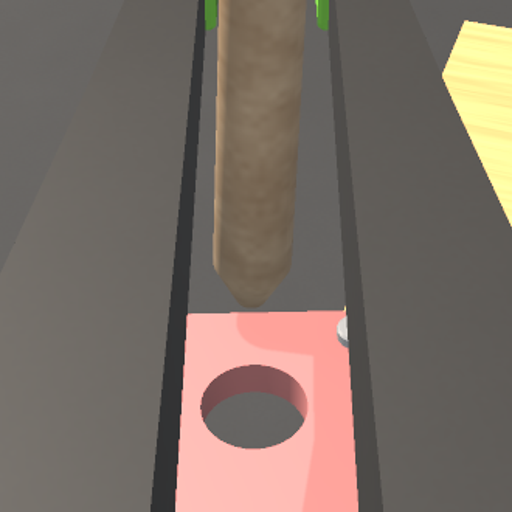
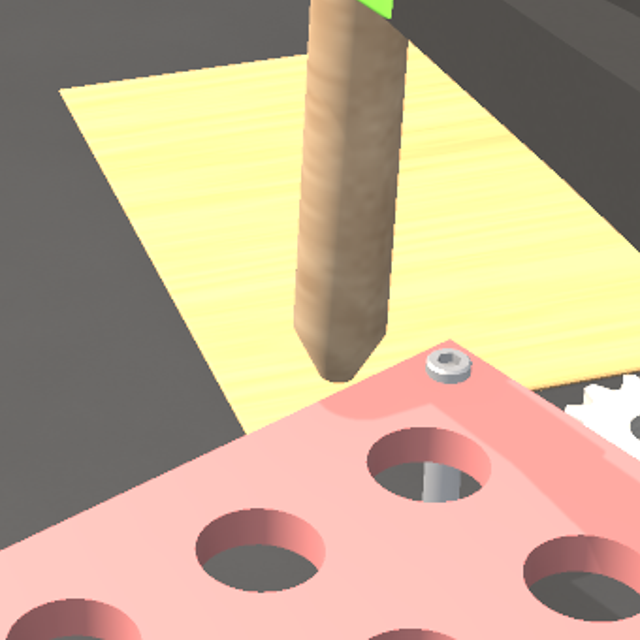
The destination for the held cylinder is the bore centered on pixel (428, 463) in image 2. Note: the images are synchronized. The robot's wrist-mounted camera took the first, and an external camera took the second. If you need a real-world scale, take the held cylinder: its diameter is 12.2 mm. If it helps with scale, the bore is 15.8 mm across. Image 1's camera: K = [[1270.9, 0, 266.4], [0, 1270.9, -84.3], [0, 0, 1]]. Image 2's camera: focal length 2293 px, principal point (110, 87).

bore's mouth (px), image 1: (254, 405)
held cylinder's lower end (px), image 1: (250, 297)
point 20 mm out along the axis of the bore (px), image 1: (252, 300)
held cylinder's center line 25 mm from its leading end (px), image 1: (256, 168)
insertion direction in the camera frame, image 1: [0.00, 0.90, 0.44]
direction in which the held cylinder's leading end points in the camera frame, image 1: [-0.04, 0.90, 0.43]
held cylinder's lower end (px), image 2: (336, 372)
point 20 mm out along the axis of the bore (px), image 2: (436, 332)
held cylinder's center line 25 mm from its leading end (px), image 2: (347, 207)
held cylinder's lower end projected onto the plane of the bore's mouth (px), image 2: (336, 399)
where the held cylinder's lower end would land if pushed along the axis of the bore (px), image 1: (251, 318)
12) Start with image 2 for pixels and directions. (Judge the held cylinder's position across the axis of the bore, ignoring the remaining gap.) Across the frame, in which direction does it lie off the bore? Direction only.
left
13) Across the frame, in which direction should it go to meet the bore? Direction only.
right
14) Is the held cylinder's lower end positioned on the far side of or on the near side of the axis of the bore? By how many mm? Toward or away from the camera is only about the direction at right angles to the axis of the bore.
12.6 mm to the far side
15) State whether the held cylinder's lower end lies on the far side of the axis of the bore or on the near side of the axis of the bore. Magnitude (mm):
12.6 mm to the far side
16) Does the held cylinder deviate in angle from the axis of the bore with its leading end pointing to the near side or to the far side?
near side
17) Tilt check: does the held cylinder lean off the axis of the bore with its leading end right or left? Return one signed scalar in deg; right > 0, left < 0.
-1.4
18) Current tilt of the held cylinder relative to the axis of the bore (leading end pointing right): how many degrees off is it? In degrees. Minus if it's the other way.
-1.4
